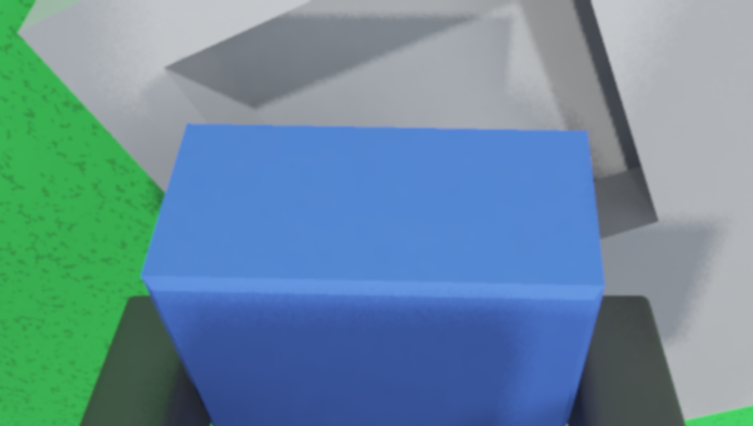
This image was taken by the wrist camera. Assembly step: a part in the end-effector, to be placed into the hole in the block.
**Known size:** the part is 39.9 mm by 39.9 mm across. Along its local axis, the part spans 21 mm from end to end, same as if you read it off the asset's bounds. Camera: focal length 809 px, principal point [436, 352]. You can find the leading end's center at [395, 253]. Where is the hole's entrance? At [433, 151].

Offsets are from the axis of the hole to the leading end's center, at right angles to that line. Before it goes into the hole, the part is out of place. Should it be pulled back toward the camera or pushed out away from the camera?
Pulled back

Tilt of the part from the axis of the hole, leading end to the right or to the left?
Right

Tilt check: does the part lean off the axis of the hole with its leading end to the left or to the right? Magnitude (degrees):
Right, 2°

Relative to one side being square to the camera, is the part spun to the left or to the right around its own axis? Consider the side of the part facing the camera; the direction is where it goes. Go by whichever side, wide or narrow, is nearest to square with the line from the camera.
Left

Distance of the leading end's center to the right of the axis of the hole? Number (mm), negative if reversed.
-4

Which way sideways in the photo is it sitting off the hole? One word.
left

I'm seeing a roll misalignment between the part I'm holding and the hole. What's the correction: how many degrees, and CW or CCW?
24° CCW

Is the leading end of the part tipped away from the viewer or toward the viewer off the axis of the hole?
Toward
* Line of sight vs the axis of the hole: 38°
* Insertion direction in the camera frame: [0.00, -0.79, 0.61]
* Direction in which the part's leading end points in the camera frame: [0.03, -0.83, 0.56]
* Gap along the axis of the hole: 14 mm
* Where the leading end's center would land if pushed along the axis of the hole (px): [398, 178]
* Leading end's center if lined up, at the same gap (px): [433, 227]
